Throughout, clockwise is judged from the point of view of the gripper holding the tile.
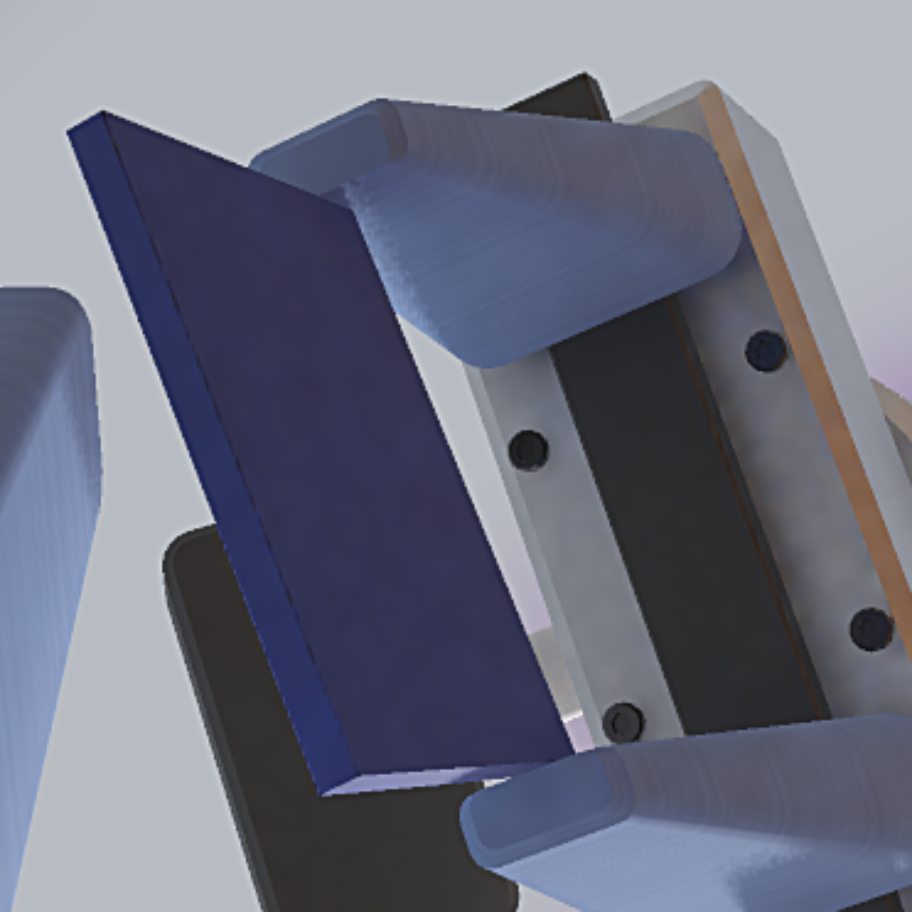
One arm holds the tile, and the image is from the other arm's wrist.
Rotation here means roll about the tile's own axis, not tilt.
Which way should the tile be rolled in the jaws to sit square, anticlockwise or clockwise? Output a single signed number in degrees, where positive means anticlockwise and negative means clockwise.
3.6
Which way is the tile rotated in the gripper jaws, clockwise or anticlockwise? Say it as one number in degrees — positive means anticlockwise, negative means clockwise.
-3.6
